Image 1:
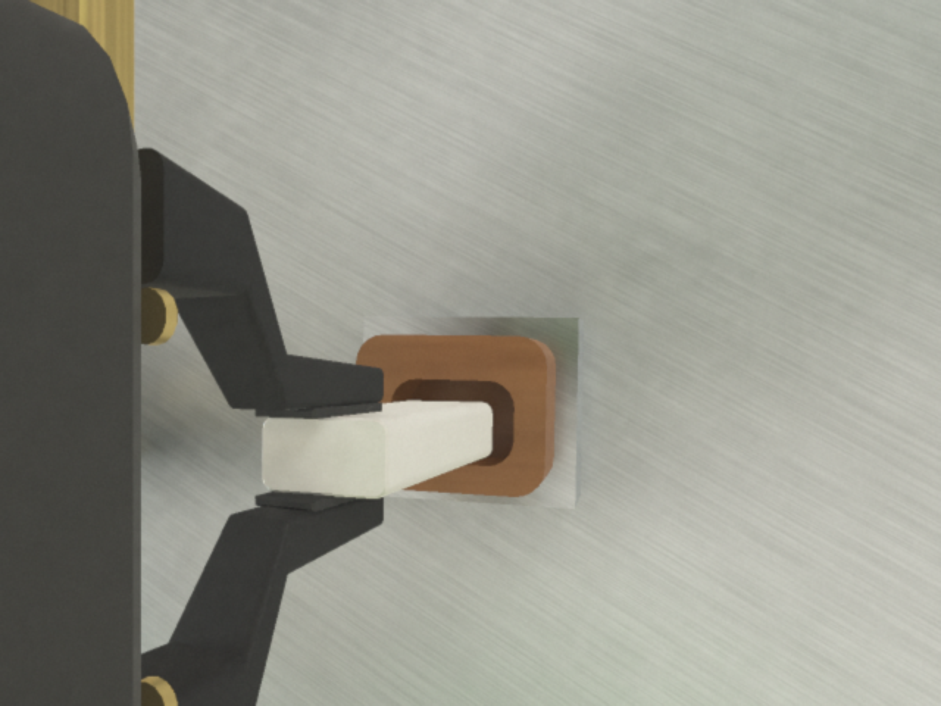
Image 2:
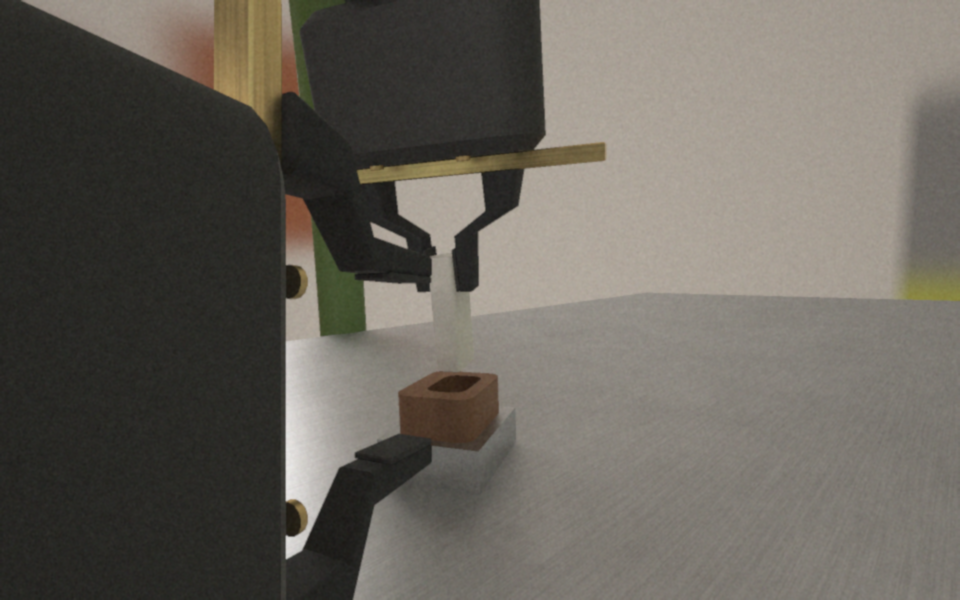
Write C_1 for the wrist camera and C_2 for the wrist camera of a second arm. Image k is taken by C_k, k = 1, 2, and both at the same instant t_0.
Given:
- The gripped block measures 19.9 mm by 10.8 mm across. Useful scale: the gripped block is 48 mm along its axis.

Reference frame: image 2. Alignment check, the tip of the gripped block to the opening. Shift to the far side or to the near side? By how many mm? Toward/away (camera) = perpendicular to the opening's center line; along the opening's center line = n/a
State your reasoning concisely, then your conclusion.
Image 2: tip at x=456, y=364, opening at x=455, y=383
Image 1: tip at x=445, y=428, opening at x=451, y=422
Let g be the gap along the axis, d the offset away from image 2's camera, and s the offset to the right in image 2
s ≈ 0.9 mm
In image 2 it looks 8.1 mm out along the axis: 0.96 g + 0.26 d = 8.1
In image 1 it looks 1.5 mm out along the axis: 0.26 g - 0.96 d - 0.08 s = 1.5
Solving: g = 8.3 mm, d = 0.6 mm
Answer: 0.6 mm to the near side
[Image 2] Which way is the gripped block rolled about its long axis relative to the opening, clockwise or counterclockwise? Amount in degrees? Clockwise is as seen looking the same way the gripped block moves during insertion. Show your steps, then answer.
Across its tip, its midline runs from x=445, y=363 to x=468, y=364
Matched to the opening, that would run from x=445, y=363 to x=468, y=365
So it's rolled about 1° counterclockwise
Answer: 1° counterclockwise
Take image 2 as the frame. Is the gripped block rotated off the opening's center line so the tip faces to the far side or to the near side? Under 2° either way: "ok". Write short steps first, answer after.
If it were straight, the gripped block would be seen about 77° from end-on
It's seen about 72° from end-on
Its tail end leans 77 - 72 = 5° to the near side, so its tip points to the far side
Answer: far side
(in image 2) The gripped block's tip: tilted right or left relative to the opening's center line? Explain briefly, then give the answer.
Tip at x=456, y=364
30 mm back along its center line: x=451, y=296
If it were straight, that would be at x=453, y=295
The difference has a component of 2.9 px left
At about 2.35 px/mm, that's 2.9 / 2.35 = 1.2 mm
Its tail end leans asin(1.2 / 30) = 2° that way, so its tip points right
Answer: right
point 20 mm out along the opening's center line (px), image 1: x=424, y=430
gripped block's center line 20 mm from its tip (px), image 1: x=404, y=437
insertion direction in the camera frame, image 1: [0.23, 0.01, 0.97]
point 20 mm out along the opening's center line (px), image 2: x=453, y=338
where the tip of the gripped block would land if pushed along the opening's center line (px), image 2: x=457, y=382
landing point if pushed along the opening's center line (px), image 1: x=455, y=425
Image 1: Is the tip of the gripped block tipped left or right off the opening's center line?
right
